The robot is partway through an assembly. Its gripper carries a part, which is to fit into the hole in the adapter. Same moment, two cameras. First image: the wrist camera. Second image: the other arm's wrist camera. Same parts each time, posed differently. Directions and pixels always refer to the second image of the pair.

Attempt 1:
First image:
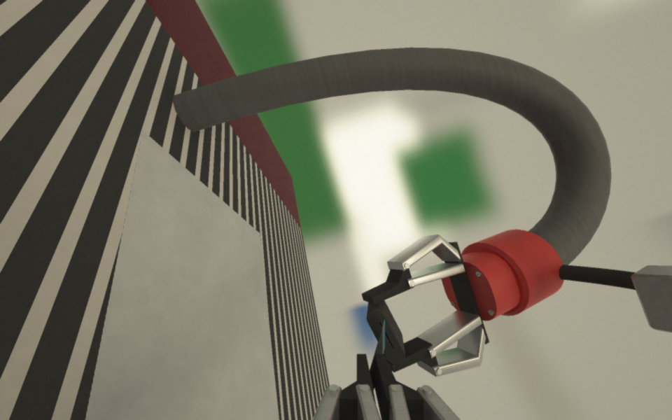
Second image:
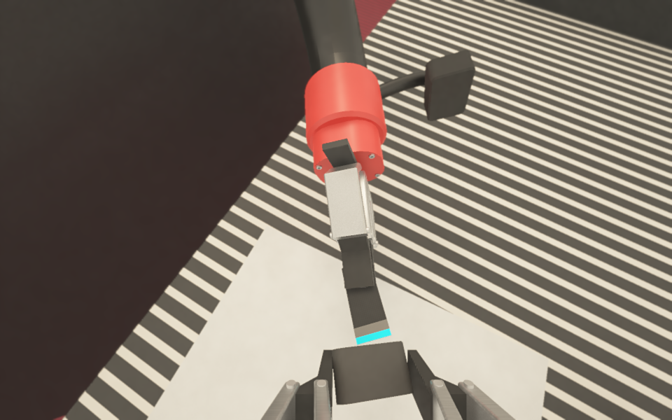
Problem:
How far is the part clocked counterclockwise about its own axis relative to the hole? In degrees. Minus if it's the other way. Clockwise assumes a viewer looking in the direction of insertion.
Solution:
-28

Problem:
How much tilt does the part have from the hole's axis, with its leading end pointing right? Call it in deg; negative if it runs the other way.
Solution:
4

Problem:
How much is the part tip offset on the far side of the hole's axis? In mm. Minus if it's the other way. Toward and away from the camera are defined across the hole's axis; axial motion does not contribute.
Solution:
0.9

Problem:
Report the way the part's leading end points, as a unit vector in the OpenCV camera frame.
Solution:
[0.16, 0.71, -0.68]

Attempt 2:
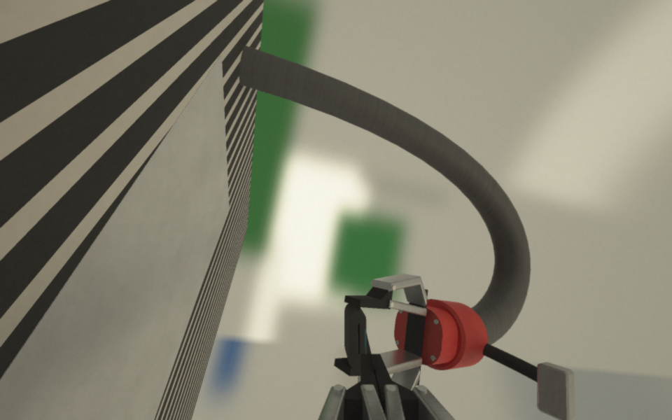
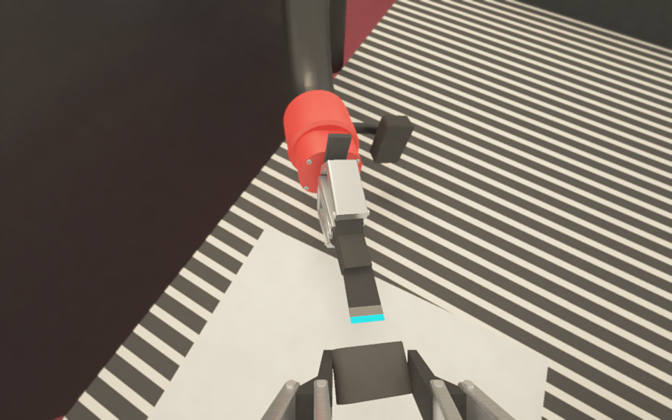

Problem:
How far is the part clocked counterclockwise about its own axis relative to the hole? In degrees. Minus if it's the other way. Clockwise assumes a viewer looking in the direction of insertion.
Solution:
0

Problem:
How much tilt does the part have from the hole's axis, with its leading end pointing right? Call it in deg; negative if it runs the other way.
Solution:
2

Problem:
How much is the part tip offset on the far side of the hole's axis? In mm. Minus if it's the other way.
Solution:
-2.5

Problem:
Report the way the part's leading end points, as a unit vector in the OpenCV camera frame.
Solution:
[0.14, 0.78, -0.61]

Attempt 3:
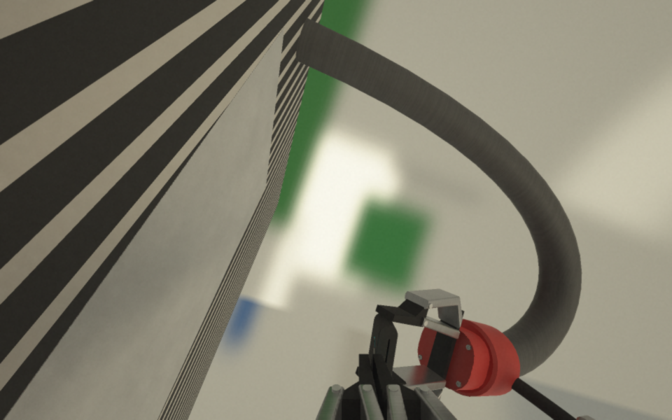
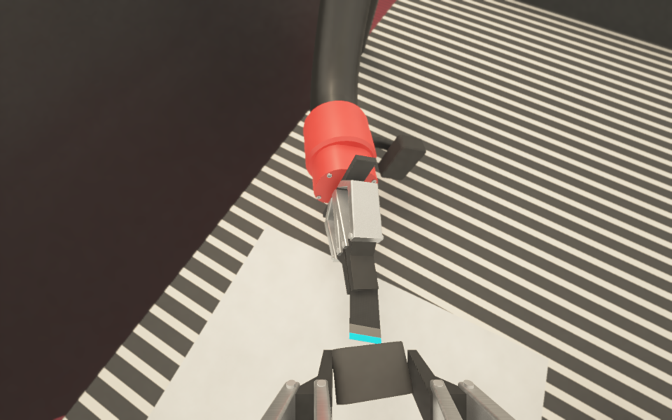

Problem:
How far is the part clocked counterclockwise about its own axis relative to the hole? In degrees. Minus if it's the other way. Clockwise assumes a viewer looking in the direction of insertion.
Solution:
7

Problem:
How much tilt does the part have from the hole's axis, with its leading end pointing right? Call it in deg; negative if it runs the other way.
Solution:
-8

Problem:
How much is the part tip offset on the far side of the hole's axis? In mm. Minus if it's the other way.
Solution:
10.3

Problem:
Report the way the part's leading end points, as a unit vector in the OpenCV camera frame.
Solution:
[-0.05, 0.70, -0.71]

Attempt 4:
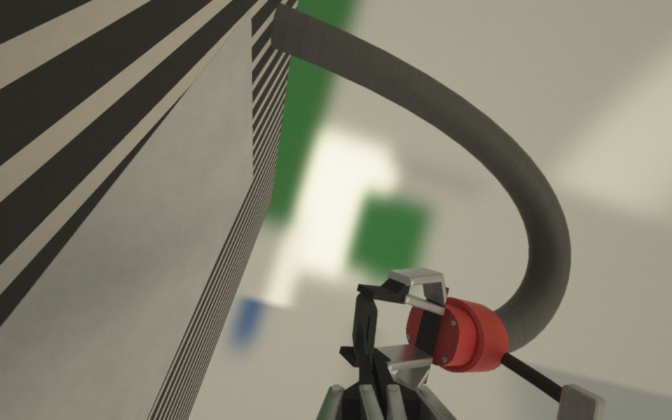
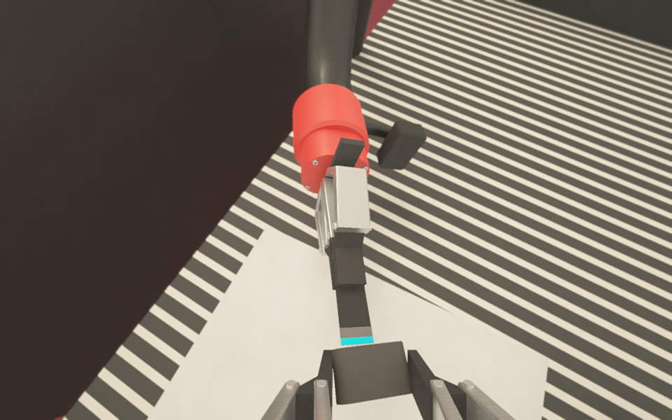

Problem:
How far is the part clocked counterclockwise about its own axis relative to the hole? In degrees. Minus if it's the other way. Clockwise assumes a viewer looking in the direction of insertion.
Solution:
12

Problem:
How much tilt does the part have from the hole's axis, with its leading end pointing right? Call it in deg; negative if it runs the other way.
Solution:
0

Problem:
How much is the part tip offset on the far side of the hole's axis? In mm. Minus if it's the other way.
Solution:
-0.8

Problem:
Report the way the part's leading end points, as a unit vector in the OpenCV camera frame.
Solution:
[0.11, 0.84, -0.54]

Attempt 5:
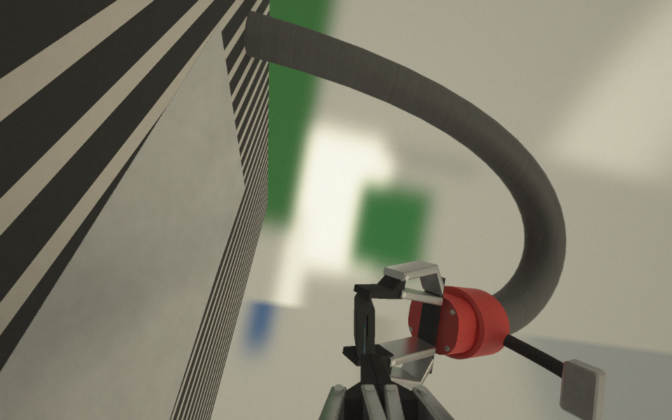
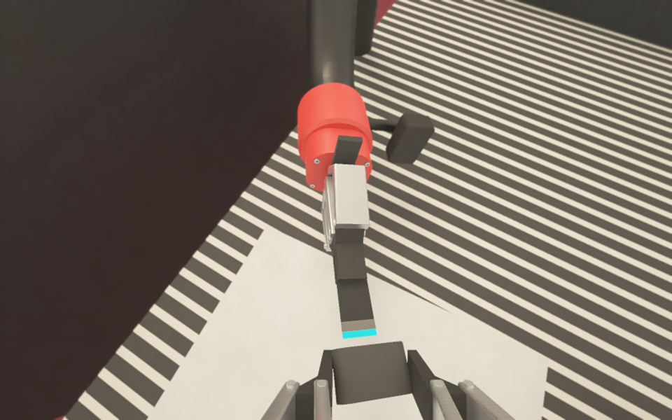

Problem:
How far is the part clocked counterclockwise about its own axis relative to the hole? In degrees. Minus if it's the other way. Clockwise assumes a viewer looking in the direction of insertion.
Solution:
0

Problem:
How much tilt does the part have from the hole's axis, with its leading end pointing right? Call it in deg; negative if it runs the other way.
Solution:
0

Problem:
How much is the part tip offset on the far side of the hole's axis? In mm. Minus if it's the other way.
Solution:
1.4

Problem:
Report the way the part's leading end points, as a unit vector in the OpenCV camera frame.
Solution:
[0.11, 0.85, -0.52]

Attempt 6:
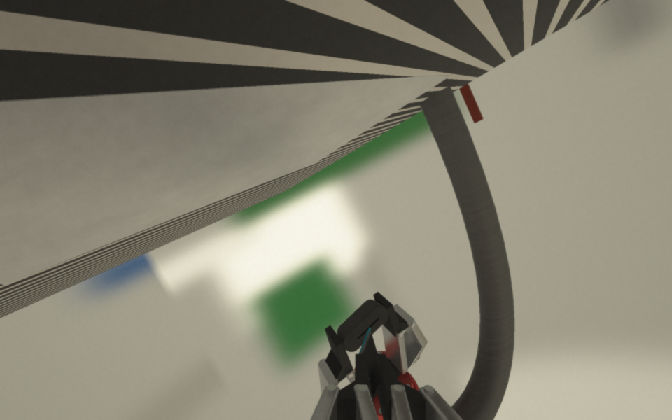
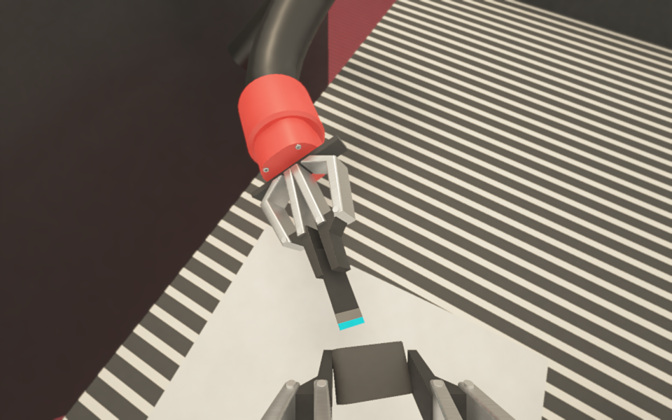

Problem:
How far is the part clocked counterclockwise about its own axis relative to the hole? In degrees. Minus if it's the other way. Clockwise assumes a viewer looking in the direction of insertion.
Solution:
28

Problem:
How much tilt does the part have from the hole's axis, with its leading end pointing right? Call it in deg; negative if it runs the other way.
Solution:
13

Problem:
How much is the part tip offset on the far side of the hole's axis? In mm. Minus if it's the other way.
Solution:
-2.2

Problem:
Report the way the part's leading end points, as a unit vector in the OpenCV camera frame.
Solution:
[0.33, 0.82, -0.46]
